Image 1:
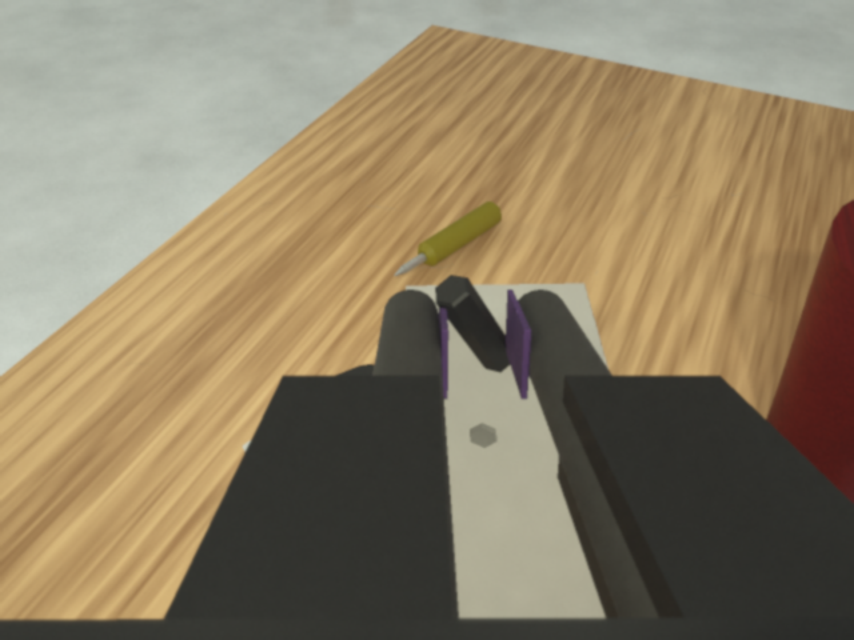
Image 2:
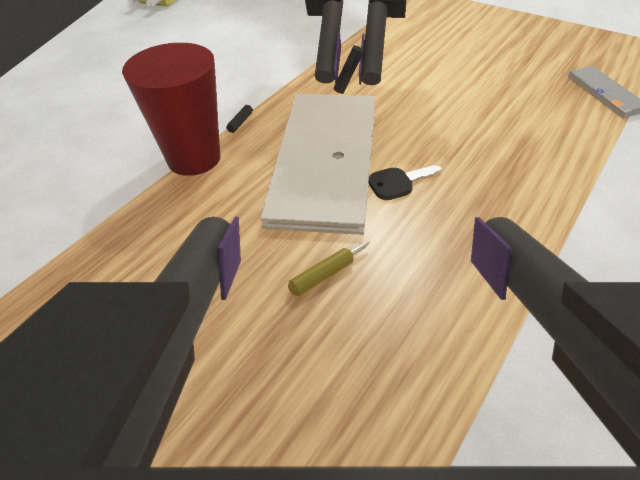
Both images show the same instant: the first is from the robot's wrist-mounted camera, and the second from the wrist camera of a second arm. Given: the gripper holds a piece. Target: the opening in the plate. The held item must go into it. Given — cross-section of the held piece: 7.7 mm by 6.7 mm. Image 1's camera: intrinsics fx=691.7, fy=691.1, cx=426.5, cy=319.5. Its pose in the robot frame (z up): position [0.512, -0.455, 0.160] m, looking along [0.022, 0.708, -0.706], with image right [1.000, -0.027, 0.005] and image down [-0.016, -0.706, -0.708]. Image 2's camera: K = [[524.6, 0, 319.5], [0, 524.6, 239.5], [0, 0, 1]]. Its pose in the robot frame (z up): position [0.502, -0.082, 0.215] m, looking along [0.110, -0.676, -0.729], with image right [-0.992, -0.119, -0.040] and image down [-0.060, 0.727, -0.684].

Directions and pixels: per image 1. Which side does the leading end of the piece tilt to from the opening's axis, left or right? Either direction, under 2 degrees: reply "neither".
right
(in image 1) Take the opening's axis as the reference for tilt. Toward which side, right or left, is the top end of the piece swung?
left
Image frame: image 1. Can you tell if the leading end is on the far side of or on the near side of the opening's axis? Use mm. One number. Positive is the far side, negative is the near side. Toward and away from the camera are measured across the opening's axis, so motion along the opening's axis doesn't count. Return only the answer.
-8.8
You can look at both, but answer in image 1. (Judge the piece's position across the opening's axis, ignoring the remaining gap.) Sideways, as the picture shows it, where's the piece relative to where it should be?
Too far right
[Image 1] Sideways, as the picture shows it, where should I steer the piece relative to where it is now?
Further left
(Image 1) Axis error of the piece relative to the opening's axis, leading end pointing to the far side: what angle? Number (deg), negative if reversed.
15
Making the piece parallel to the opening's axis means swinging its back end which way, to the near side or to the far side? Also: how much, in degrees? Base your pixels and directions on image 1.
15 degrees to the far side
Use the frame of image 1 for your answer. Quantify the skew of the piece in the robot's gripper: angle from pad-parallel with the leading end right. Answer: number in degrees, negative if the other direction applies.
25
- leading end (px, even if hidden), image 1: [499, 358]
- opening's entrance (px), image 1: [483, 435]
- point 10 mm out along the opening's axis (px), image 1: [485, 412]
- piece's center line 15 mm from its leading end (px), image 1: [474, 323]
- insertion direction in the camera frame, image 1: [0.00, 0.71, 0.71]
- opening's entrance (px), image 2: [338, 155]
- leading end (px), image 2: [338, 90]
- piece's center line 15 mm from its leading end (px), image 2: [349, 68]
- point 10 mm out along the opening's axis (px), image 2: [338, 142]
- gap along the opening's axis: 40.6 mm
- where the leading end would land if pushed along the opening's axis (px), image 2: [339, 146]
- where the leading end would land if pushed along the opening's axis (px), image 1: [487, 463]
